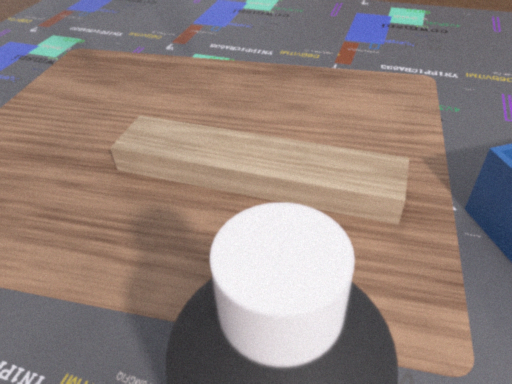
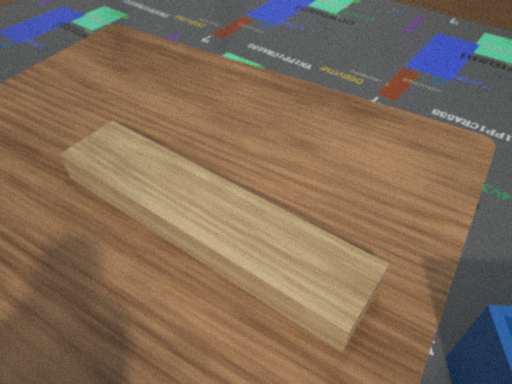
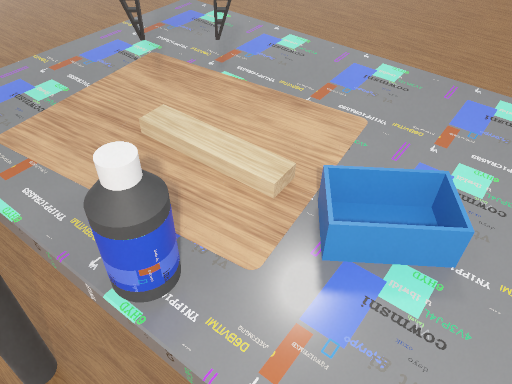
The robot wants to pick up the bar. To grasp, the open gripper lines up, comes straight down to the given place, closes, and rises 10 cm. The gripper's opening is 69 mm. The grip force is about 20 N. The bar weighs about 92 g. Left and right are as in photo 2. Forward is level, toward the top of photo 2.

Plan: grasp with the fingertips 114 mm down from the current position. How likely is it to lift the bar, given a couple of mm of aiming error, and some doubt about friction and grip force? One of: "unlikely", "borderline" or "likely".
unlikely
